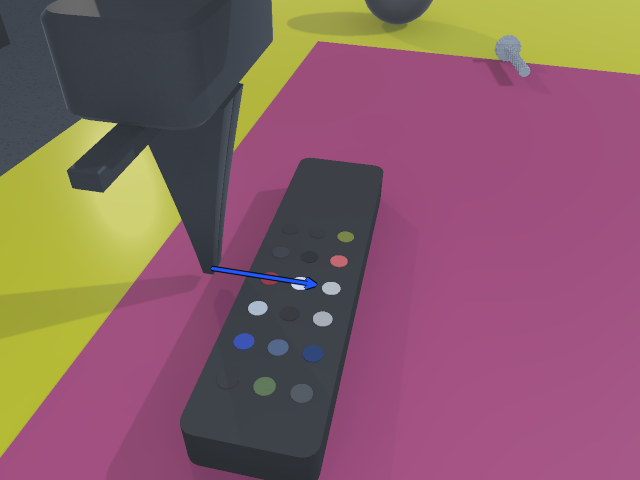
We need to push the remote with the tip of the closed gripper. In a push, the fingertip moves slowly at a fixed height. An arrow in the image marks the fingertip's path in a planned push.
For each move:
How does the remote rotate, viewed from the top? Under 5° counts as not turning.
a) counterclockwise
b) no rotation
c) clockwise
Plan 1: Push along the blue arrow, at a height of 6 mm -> b
